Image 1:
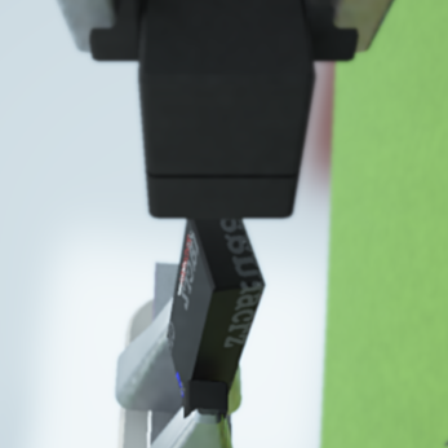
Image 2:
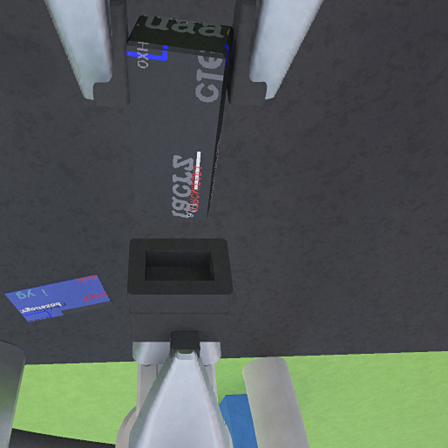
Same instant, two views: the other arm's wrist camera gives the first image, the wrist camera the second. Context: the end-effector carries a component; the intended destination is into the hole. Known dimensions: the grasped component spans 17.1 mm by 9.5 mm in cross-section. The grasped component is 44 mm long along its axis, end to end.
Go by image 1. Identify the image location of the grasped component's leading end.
[226, 245]

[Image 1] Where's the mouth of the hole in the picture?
[219, 146]

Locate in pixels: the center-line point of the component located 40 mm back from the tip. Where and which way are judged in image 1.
[197, 360]

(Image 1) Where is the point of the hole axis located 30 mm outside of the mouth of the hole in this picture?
[214, 266]

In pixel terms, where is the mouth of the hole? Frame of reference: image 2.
[179, 265]

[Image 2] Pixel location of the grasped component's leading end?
[174, 201]

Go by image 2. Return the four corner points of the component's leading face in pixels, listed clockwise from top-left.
[147, 183], [210, 195], [203, 220], [138, 208]

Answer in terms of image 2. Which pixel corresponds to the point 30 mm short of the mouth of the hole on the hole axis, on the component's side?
[183, 179]

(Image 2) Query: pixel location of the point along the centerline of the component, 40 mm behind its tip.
[180, 52]

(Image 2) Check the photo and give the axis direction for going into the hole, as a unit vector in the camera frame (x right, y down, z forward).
[0.00, 0.67, 0.74]

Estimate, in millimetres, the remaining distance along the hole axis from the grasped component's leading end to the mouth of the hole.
22 mm

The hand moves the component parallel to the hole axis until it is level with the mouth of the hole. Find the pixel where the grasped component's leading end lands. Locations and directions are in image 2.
[172, 260]

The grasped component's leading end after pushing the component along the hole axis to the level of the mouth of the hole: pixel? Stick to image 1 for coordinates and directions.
[231, 155]

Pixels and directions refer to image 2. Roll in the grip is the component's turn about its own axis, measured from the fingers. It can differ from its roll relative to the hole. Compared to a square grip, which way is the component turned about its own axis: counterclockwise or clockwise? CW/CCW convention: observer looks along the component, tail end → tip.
clockwise

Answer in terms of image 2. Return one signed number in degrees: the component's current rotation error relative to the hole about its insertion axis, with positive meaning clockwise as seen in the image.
14

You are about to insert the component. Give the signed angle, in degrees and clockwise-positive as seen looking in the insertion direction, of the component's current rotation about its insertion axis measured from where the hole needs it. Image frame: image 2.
+14°

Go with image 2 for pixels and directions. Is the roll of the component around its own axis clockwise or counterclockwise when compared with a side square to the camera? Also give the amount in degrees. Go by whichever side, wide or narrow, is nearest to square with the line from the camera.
clockwise, 11°

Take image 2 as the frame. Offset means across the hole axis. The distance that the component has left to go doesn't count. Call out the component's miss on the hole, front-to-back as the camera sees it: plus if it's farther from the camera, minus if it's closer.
+2 mm

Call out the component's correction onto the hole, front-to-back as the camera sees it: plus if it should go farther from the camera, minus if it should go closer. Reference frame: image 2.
-2 mm

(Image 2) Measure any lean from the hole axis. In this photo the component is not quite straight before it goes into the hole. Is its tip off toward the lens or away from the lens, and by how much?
Away from the lens, 7°

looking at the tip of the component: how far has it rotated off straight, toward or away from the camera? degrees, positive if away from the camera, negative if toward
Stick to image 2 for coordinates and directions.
+7°

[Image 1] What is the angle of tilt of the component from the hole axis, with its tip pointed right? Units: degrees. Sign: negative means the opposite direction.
7

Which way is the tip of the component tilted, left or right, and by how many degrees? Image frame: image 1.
Right, 7 degrees

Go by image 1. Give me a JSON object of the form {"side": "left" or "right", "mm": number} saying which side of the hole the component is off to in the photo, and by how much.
{"side": "right", "mm": 2}

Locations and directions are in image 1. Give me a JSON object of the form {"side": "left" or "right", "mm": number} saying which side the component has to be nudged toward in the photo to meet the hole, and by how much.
{"side": "left", "mm": 2}
